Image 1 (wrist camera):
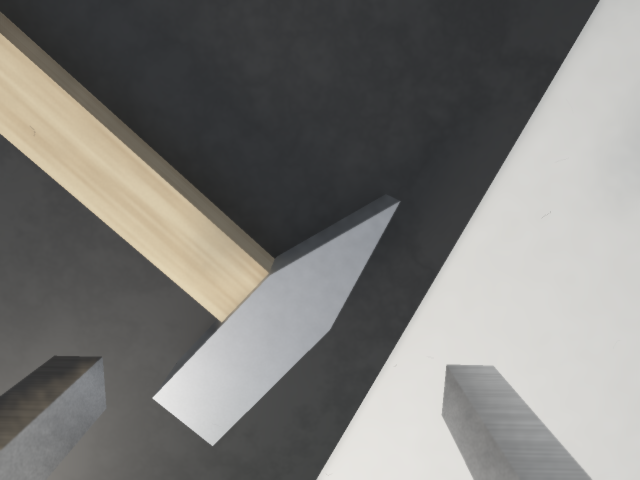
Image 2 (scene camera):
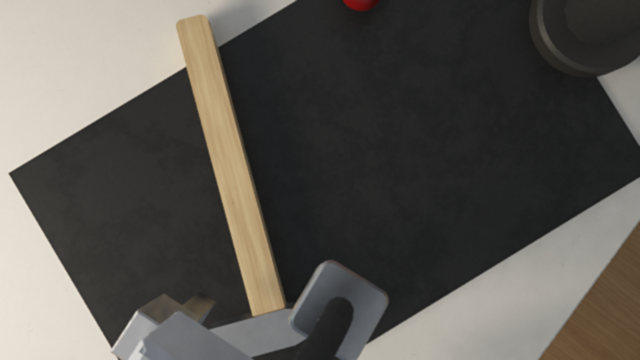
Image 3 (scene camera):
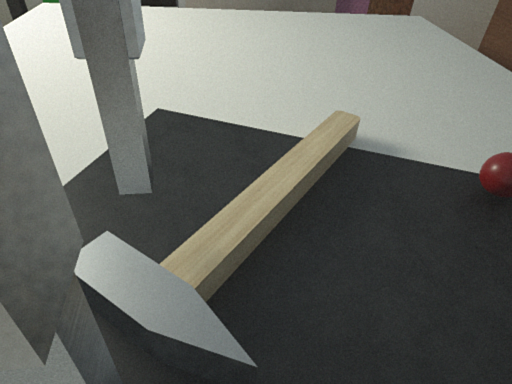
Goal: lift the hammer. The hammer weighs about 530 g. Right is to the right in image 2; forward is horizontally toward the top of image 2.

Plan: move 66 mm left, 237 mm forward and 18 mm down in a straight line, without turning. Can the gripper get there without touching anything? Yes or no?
Yes
